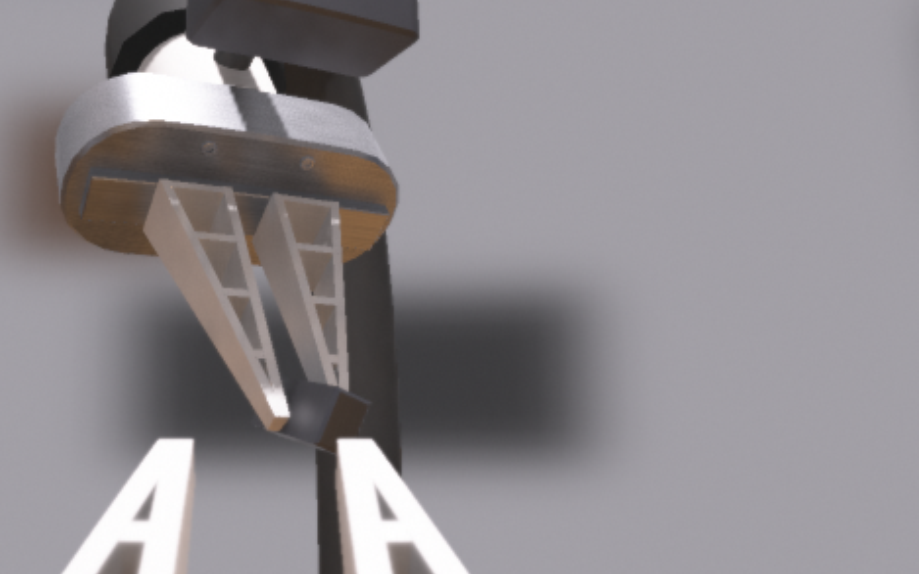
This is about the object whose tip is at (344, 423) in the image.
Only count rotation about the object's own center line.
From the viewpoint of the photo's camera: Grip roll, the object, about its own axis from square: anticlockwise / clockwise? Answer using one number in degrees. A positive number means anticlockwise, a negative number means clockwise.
-19.7
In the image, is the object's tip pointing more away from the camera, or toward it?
toward
